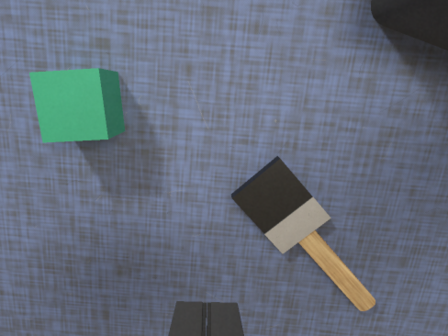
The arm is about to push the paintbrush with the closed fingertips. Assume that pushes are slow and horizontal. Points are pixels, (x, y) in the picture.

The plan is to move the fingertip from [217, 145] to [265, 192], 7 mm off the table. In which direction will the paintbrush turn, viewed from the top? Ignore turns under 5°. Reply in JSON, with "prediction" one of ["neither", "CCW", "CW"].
{"prediction": "neither"}
